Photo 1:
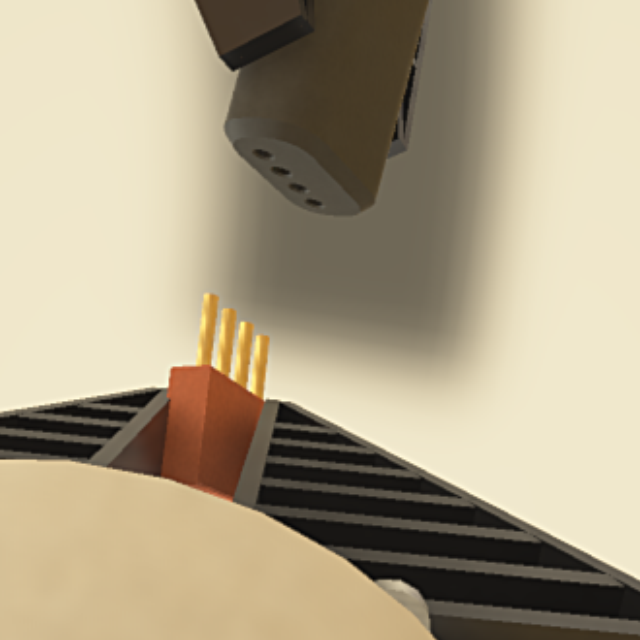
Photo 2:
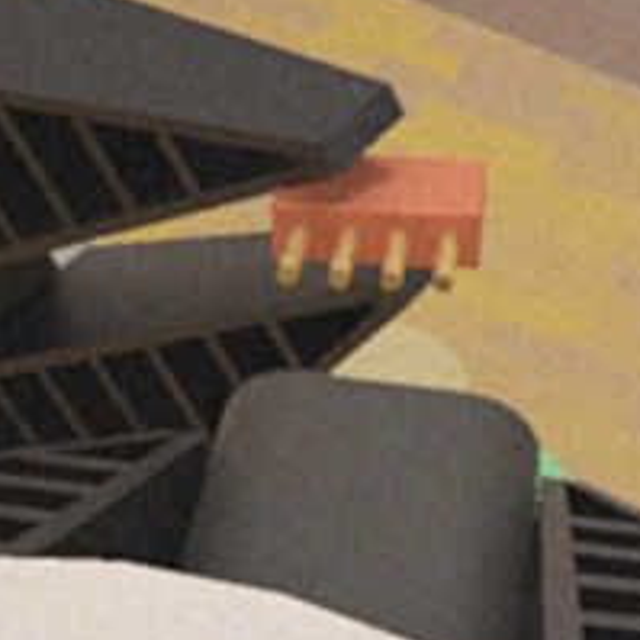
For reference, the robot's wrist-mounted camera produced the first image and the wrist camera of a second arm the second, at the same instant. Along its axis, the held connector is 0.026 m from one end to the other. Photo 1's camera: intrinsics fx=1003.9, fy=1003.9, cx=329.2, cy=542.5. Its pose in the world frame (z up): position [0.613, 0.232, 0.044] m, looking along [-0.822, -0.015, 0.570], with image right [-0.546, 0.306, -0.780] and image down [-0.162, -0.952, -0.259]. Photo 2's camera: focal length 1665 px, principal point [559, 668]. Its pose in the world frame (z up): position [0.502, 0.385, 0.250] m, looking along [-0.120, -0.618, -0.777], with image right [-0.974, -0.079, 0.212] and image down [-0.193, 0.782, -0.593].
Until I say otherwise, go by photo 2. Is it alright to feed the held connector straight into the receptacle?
No. Tilt the held connector's rear end 11° towards the camera, pivoting on its tip. Roll it 4° counterclockwise, as seen from its rear end. Move the held connector 5.0 mm right and 2.1 mm towards the camera. Then slide it straight in.
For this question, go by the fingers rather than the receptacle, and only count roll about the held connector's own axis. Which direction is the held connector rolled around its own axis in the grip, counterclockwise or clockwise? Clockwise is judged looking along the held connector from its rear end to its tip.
counterclockwise
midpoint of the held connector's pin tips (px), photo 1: [238, 317]
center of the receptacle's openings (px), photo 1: [290, 180]
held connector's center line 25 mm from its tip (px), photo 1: [218, 491]
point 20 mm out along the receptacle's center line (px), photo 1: [254, 311]
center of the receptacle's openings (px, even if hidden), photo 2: [390, 424]
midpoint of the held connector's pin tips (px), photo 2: [364, 279]
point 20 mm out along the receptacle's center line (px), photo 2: [416, 290]
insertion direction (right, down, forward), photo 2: [-0.05, 0.74, -0.67]
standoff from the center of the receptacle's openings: 22.8 mm
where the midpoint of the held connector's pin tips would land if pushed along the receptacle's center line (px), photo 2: [330, 429]
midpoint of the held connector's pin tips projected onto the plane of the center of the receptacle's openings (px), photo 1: [280, 163]
